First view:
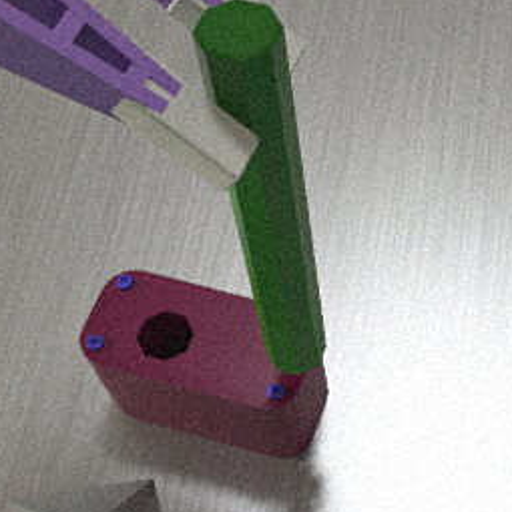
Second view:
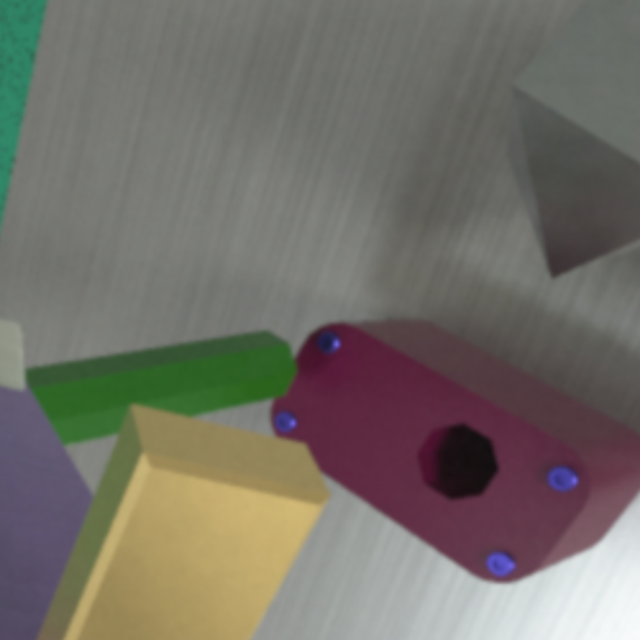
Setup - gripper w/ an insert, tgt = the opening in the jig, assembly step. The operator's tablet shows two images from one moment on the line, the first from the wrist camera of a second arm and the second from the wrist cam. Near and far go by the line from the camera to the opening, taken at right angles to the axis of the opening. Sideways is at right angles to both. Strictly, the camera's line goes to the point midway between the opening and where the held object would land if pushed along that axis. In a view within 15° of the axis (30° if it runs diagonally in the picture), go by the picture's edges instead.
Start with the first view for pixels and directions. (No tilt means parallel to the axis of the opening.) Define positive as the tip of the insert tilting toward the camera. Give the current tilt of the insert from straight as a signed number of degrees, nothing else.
3

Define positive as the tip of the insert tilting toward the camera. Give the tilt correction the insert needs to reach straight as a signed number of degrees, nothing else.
-3

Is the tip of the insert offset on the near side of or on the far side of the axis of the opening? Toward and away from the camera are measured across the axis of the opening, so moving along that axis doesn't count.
Near side

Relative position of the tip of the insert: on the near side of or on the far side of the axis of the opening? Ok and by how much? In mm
Near side, 24 mm

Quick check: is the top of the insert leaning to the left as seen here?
No.

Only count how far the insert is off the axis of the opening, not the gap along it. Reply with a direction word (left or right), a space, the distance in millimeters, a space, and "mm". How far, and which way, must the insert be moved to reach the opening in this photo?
left 31 mm

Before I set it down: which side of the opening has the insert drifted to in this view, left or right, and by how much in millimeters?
Right, 31 millimeters

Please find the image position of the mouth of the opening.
[165, 335]

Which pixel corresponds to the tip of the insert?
[296, 350]

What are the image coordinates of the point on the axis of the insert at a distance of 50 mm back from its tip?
[273, 222]

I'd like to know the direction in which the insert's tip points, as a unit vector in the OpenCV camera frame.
[0.00, 0.47, 0.88]

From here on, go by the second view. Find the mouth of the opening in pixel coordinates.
[456, 462]

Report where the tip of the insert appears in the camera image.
[266, 365]

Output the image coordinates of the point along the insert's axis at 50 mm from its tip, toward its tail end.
[106, 396]

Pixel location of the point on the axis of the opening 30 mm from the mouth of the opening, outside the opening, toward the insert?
[381, 481]

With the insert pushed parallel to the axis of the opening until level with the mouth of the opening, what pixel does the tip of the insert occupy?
[296, 362]

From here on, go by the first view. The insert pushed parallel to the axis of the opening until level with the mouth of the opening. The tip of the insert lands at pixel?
[302, 372]
